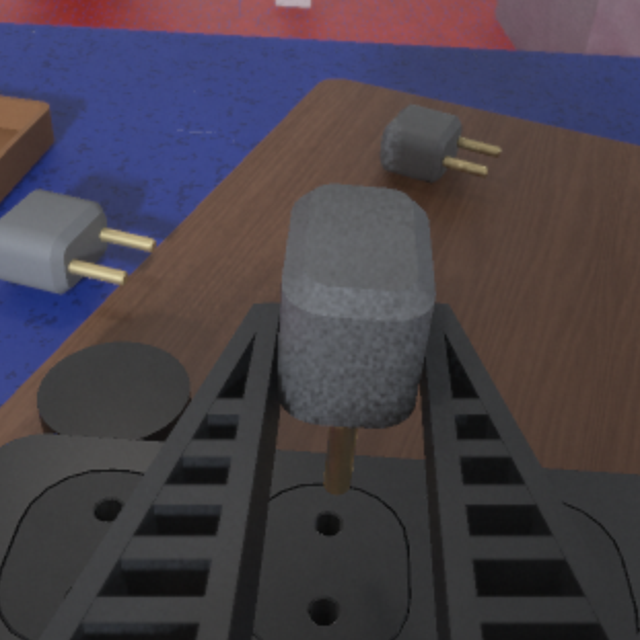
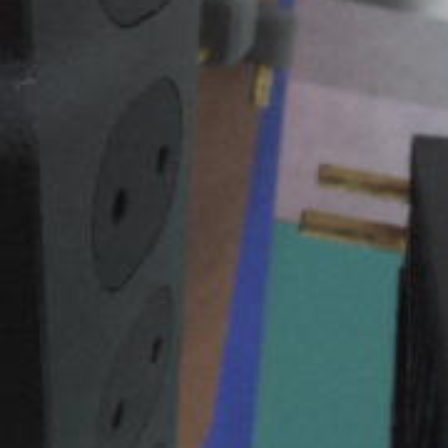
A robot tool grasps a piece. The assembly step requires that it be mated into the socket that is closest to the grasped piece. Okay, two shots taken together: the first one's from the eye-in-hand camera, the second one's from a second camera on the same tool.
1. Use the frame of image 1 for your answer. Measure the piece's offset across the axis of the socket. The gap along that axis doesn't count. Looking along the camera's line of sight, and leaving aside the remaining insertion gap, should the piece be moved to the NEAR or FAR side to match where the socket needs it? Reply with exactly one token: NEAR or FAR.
NEAR
